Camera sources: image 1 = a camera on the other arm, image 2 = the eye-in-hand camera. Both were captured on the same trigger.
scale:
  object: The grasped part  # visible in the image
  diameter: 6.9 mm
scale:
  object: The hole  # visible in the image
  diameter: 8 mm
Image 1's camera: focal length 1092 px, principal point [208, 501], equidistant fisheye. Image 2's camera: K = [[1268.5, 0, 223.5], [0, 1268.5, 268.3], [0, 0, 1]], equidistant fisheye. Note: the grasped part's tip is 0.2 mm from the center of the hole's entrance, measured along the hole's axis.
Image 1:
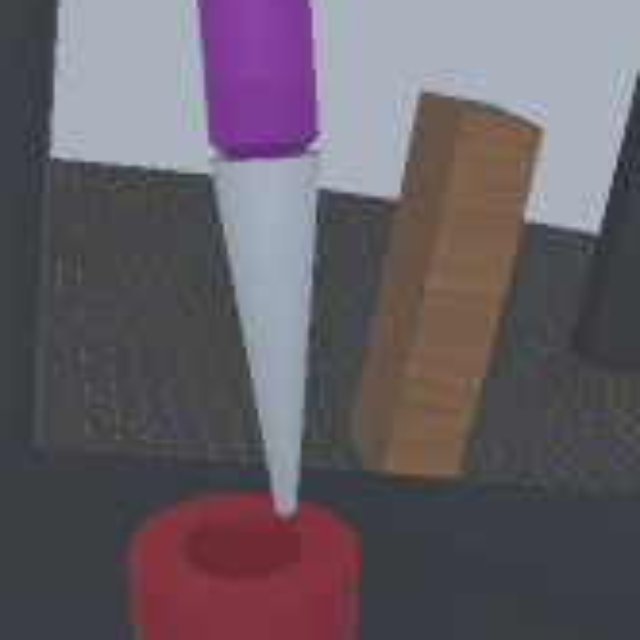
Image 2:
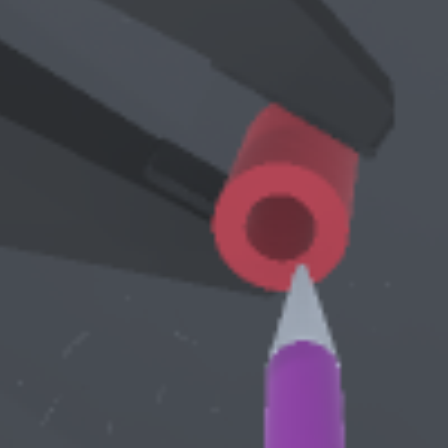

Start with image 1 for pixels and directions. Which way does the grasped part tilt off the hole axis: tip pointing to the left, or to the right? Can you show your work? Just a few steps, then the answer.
Tip at [285, 510]
30 mm back along its center line: [258, 64]
If it were straight, that would be at [282, 65]
The difference has a component of 23.7 px to the left
At about 16.54 px/mm, that's 23.7 / 16.54 = 1.4 mm
Its back end leans asin(1.4 / 30) = 3° that way, so its tip points to the right
Final answer: Right
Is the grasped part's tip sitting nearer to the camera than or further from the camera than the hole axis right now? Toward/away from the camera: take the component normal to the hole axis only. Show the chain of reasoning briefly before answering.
Image 1: tip at [285, 510], hole at [243, 546]
Image 2: tip at [301, 270], hole at [280, 228]
Let g be the gap along the axis, d the offset away from image 1's camera, and s the offset to the right in image 1
s ≈ 2.9 mm
In image 1 it looks 2.5 mm out along the axis: 0.86 g + 0.5 d - 0.01 s = 2.5
In image 2 it looks 3.6 mm across the axis (right is positive): 0.95 d - 0.31 s = 3.6
Solving: g = 0.2 mm, d = 4.7 mm
Final answer: Further
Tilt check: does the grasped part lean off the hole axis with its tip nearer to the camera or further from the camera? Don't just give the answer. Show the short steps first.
If it were straight, the grasped part would be seen about 62° from end-on
It's seen about 66° from end-on
Its back end leans 66 - 62 = 4° further from the camera, so its tip points nearer to the camera
Final answer: Nearer
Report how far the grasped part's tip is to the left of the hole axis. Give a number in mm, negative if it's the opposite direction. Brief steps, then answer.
Tip at [285, 510], hole at [243, 546]
Gap along the axis ≈ 0.2 mm
Pushed straight in, it lands at [285, 512]
Its miss has a component of 43.0 px to the right
Scale that way ≈ 14.86 px/mm
Offset = 43.0 / 14.86 = 2.9 mm
Final answer: -2.9
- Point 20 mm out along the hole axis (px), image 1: [236, 247]
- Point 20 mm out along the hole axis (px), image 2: [260, 300]
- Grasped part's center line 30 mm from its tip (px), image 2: [303, 397]
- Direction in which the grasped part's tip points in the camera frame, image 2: [0.05, -0.38, 0.92]
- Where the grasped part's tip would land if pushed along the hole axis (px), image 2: [301, 270]
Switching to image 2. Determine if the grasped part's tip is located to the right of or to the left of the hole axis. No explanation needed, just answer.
Right
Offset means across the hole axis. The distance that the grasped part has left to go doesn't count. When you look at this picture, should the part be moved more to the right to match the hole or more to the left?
left
